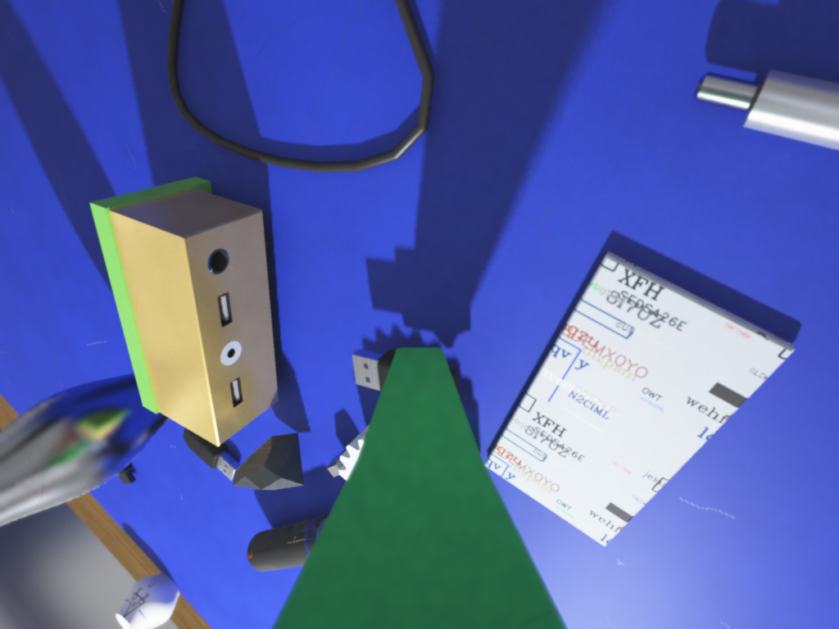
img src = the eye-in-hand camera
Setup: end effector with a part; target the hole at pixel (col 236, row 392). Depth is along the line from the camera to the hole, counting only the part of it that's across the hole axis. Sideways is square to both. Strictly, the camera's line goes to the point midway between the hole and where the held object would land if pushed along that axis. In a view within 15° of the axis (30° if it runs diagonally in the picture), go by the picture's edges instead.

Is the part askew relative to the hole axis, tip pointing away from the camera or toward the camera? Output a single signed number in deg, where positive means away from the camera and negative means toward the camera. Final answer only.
8
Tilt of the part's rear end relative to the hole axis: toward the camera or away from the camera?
toward
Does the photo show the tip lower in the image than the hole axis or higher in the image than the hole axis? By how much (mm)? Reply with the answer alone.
higher, 26.9 mm
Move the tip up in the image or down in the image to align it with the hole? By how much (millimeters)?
down, 26.9 mm
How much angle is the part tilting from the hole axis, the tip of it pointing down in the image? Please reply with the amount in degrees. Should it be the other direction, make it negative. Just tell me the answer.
7
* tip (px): (357, 366)
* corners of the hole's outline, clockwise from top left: (229, 382), (239, 376), (243, 401), (233, 408)
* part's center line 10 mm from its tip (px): (381, 372)
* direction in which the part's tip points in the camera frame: [-0.86, -0.16, 0.49]
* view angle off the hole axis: 52 degrees
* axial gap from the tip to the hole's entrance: 45.8 mm
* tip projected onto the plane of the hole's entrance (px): (260, 324)
